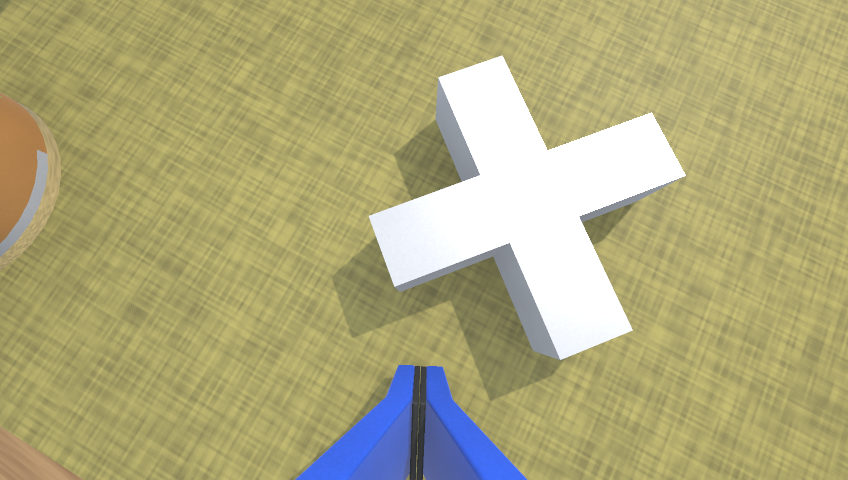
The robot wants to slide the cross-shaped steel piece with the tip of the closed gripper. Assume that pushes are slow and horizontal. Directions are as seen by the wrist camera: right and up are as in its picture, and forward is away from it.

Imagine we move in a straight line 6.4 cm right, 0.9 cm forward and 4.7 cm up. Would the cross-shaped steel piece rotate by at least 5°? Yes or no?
Yes
